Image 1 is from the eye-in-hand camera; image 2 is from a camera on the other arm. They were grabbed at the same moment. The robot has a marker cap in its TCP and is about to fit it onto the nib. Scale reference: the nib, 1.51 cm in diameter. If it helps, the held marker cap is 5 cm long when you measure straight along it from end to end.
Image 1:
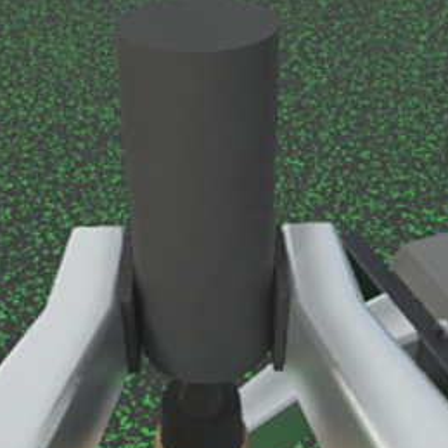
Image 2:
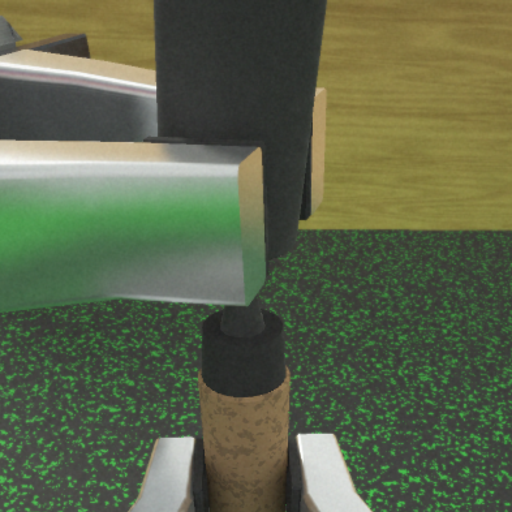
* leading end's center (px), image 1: [206, 340]
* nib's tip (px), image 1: [200, 375]
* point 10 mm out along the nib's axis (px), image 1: [199, 332]
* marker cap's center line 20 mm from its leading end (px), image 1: [203, 231]
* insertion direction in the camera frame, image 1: [0.01, 0.77, 0.64]
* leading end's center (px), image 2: [229, 233]
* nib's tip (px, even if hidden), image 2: [241, 292]
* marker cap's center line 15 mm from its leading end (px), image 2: [234, 121]
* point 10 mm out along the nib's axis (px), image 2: [239, 229]
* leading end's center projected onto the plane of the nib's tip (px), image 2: [231, 294]
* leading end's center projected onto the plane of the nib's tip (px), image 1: [207, 381]

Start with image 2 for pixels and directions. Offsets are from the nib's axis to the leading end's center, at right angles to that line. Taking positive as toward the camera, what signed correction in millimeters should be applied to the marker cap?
-1 mm

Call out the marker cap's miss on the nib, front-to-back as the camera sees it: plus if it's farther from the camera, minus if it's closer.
-1 mm

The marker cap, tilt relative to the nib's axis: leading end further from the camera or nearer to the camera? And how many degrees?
further, 1 deg

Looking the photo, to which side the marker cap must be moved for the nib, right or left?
Right

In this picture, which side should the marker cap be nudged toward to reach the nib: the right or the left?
It should be nudged toward the right.

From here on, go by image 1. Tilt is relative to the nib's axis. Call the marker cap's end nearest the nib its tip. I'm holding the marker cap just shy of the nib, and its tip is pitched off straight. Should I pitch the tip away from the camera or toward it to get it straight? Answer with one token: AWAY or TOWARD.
AWAY

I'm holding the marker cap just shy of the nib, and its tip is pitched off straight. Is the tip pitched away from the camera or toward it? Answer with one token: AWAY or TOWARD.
TOWARD
